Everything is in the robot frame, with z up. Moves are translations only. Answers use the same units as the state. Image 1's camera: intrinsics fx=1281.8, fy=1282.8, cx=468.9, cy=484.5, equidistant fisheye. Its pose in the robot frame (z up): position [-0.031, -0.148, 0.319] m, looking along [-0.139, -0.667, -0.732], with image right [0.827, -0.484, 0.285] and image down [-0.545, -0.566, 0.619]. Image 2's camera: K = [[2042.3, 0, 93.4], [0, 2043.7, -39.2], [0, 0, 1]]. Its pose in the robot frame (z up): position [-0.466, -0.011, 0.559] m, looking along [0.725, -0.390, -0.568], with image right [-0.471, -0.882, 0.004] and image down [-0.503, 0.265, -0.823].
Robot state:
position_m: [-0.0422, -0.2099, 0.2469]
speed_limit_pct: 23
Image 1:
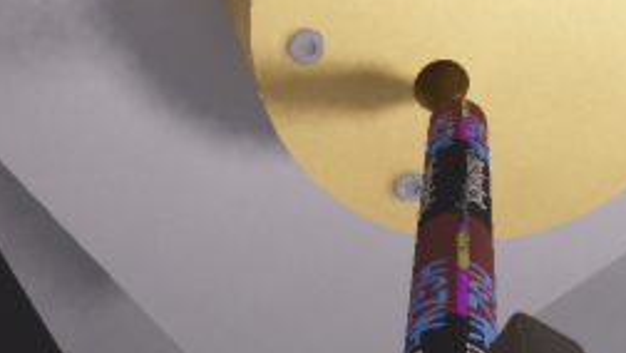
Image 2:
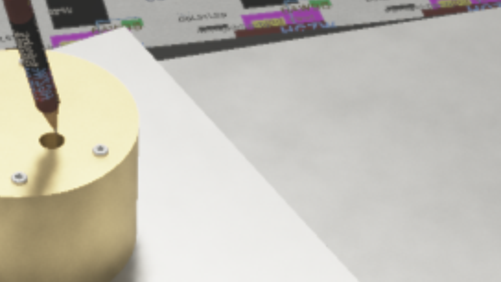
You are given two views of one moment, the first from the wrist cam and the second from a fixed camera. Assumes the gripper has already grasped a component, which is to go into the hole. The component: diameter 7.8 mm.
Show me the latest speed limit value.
23%
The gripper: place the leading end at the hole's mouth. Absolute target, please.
[-0.0435, -0.2076, 0.2457]
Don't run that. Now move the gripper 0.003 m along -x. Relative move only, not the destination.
[-0.0030, 0.0000, 0.0000]
